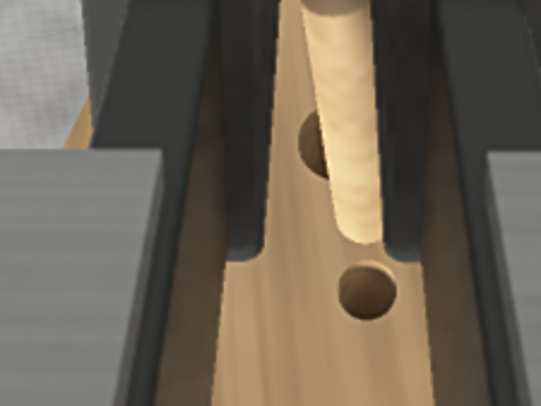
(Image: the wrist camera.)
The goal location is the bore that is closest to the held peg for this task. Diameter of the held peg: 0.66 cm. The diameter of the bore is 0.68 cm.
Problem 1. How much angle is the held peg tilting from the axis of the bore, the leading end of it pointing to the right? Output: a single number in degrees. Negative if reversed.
0
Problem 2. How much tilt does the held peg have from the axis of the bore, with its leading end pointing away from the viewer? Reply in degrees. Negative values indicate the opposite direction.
-1
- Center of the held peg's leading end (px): (366, 213)
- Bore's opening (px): (367, 289)
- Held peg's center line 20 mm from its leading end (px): (350, 96)
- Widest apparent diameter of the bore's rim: 61 px
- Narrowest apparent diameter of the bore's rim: 59 px
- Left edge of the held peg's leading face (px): (336, 218)
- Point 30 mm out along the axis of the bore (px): (343, 136)
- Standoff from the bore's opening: 15.1 mm
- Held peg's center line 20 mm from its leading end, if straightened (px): (350, 100)
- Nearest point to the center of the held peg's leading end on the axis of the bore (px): (356, 218)
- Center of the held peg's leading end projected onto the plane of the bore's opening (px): (376, 285)
